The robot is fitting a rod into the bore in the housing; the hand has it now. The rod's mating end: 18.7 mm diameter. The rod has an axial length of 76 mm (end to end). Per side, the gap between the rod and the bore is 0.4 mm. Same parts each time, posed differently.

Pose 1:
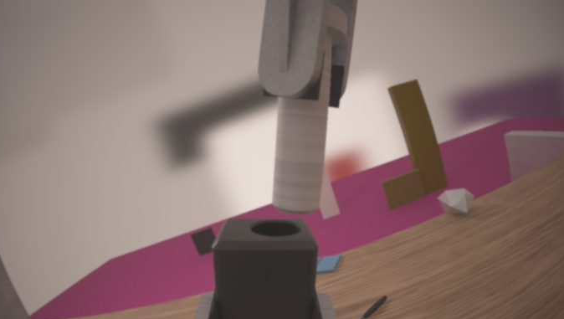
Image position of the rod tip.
(295, 208)

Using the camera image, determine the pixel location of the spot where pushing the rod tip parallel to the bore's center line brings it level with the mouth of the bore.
(294, 227)

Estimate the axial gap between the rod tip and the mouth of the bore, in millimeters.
7.7

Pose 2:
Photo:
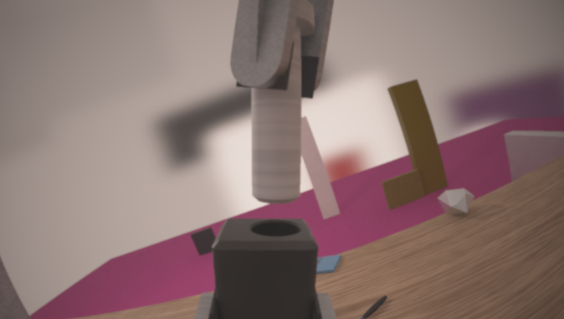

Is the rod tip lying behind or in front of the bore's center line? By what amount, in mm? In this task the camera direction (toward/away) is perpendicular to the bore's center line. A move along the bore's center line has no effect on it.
0.0 mm

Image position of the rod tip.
(276, 199)

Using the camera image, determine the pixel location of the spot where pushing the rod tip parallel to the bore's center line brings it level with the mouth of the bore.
(275, 227)

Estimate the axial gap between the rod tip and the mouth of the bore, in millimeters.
11.3

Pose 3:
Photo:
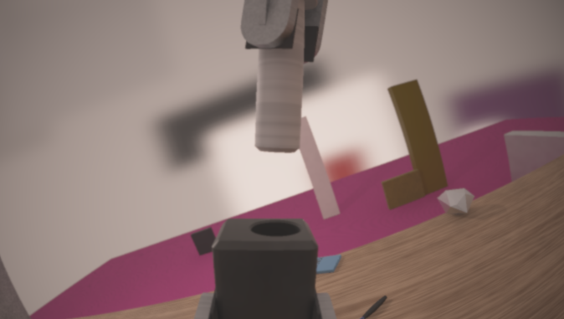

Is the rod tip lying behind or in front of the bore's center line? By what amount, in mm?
10.4 mm behind

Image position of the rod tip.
(276, 151)

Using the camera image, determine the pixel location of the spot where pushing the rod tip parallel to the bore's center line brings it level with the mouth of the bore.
(276, 219)

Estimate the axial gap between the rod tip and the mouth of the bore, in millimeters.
29.4

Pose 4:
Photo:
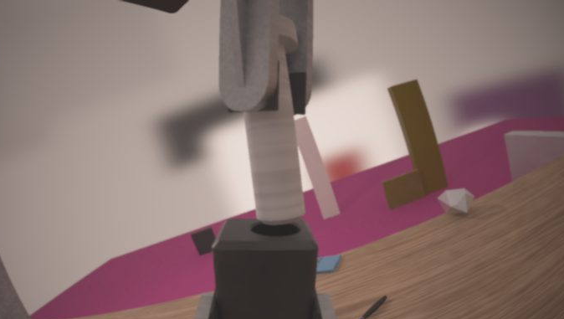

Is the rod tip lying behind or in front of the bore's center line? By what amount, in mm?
1.7 mm in front

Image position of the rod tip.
(281, 219)

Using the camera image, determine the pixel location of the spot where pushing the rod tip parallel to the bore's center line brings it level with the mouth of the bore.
(281, 228)

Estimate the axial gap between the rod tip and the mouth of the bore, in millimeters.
3.8

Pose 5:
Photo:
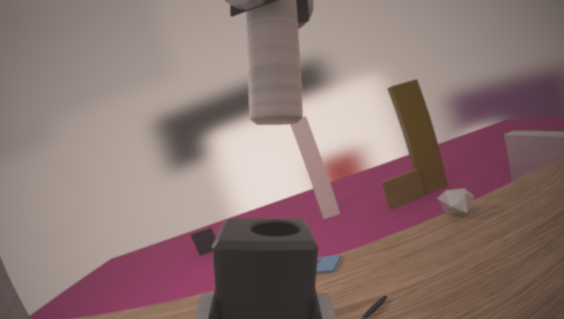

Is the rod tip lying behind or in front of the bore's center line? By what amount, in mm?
6.4 mm in front

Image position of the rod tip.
(276, 123)

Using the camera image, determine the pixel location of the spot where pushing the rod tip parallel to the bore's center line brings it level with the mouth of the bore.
(275, 232)

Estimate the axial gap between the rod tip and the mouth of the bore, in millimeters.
39.9

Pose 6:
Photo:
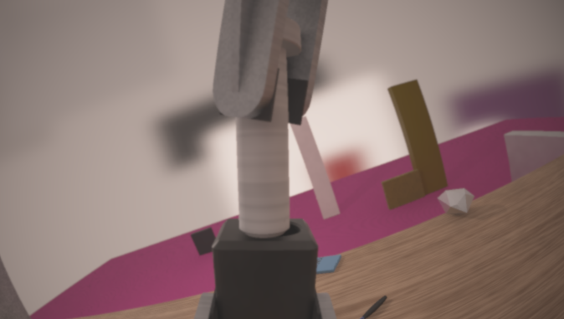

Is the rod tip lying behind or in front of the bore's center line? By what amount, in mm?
6.4 mm in front

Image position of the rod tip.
(264, 231)

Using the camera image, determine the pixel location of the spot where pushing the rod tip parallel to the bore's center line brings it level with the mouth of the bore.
(264, 232)

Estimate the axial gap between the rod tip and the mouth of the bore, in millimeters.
0.5

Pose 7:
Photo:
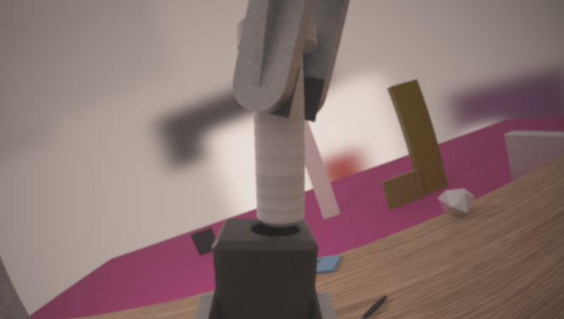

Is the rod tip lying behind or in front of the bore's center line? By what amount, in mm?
0.3 mm behind

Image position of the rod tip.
(280, 220)

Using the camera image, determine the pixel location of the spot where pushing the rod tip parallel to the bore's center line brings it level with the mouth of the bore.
(280, 227)

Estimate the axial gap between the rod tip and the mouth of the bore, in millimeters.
2.7

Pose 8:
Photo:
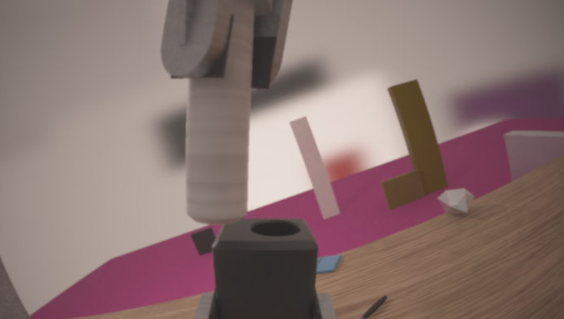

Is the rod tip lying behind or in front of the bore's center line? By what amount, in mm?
22.8 mm in front

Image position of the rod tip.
(217, 218)

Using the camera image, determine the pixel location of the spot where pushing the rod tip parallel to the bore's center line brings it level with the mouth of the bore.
(218, 250)

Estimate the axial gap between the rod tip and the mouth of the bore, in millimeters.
10.7
